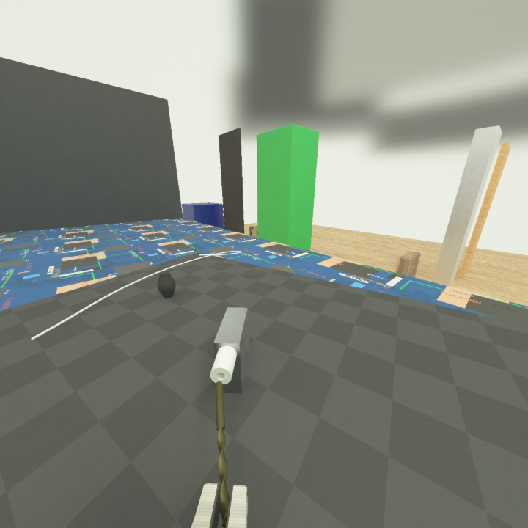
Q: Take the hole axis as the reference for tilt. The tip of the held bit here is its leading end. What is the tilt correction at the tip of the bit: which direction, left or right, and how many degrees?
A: Right, 16°
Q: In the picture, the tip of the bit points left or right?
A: left
